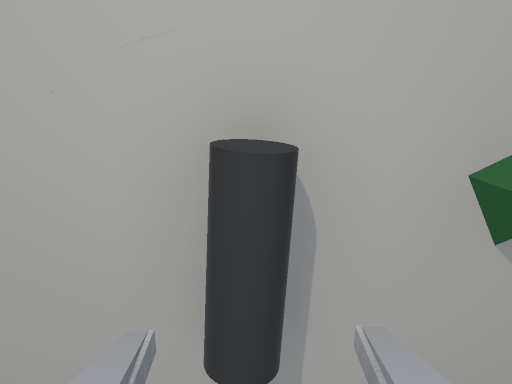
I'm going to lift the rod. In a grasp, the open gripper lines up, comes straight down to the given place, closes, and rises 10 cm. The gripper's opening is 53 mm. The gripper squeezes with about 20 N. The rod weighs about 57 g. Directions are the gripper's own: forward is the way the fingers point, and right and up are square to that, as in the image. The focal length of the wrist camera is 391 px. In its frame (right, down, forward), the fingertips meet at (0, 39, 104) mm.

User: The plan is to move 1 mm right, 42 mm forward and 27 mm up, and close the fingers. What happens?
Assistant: It's held firmly, and lifts cleanly.

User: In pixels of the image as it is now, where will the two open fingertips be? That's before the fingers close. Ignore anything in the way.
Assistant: (180, 199) and (330, 196)

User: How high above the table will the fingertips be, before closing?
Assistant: 17 mm

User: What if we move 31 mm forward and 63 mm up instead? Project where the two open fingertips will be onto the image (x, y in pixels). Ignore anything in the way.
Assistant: (163, 94) and (338, 91)

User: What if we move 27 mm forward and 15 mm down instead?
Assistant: (177, 329) and (331, 326)

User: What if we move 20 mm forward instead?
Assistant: (170, 299) and (337, 296)
